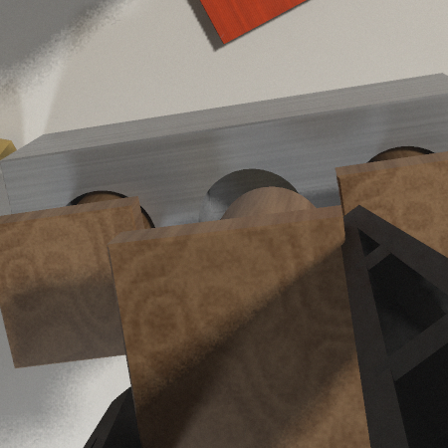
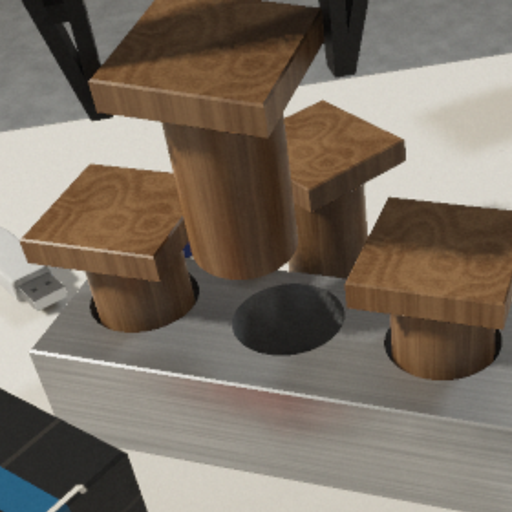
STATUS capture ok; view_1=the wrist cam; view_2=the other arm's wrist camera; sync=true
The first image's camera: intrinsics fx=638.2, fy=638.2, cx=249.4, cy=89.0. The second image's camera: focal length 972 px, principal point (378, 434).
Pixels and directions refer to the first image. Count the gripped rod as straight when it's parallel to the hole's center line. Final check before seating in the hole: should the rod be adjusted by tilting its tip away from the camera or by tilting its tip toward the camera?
It should be adjusted by tilting its tip 5° toward the camera.
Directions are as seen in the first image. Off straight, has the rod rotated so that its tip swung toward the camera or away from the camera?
Away from the camera
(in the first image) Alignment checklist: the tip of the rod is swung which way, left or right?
right
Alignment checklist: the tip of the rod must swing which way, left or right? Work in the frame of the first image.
left
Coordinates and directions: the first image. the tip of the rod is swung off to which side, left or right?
right
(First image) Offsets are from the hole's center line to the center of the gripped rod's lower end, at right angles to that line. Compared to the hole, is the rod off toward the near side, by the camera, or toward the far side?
Toward the near side, 5.6 mm.
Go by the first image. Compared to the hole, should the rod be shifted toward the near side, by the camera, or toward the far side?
Toward the far side, 5.6 mm.
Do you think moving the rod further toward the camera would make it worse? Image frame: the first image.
Yes
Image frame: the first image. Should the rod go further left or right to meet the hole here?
left
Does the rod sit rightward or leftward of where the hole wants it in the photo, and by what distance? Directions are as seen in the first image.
Rightward, 5.8 mm
